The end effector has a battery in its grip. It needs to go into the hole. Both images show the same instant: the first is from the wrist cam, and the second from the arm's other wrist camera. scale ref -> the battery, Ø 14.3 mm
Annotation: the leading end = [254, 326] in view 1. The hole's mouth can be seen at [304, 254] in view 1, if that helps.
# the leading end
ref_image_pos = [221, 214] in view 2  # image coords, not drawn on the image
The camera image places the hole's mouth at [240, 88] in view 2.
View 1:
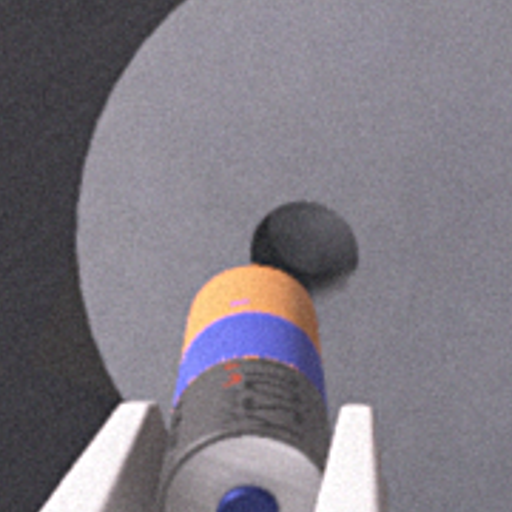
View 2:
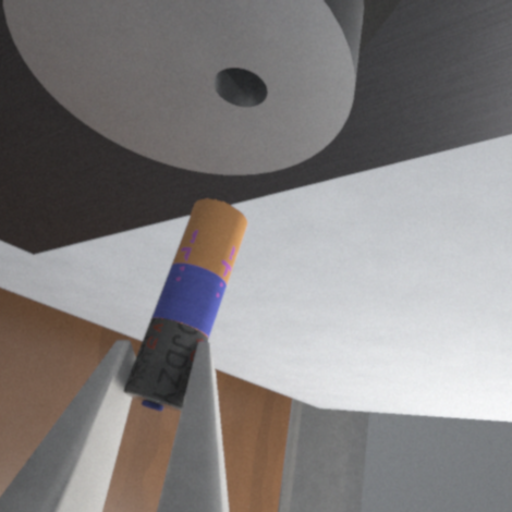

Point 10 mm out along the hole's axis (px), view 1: [296, 270]
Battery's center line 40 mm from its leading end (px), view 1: [249, 462]
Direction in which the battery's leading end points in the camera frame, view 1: [-0.21, -0.30, 0.93]
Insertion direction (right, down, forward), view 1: [-0.08, -0.27, 0.96]
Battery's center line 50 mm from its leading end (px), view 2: [153, 402]
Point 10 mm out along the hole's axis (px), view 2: [234, 118]
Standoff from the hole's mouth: 39 mm
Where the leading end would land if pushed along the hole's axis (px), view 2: [245, 89]
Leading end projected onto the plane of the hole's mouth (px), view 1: [295, 251]

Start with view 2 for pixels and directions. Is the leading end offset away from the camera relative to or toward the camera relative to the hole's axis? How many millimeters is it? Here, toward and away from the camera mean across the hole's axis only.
0 mm

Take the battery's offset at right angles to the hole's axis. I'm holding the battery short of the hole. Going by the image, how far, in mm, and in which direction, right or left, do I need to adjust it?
1 mm, left

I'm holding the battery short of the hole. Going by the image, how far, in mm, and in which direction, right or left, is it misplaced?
1 mm, right

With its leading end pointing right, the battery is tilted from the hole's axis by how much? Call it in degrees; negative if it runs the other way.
+8

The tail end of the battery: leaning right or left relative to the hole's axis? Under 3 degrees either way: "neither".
Left
